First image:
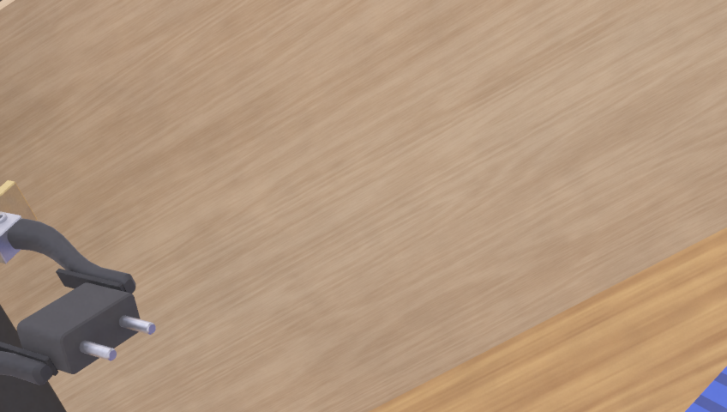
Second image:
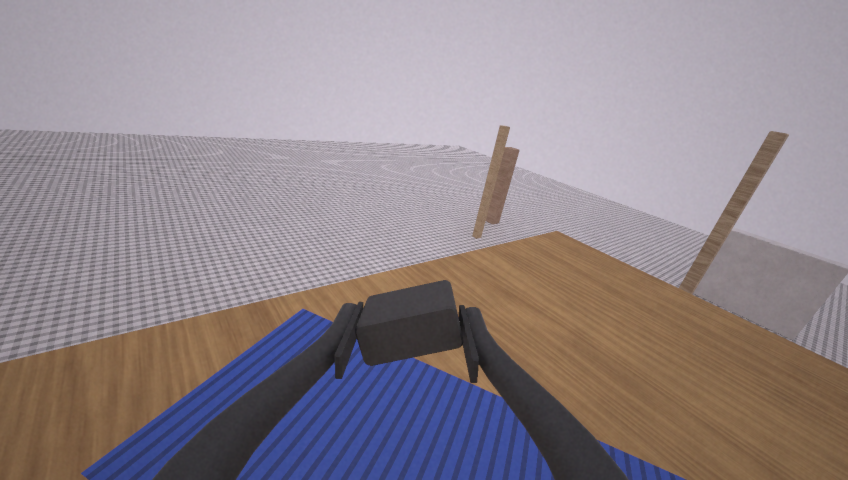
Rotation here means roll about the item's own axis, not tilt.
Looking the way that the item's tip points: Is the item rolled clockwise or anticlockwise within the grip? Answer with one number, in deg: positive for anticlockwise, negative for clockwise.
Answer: 15
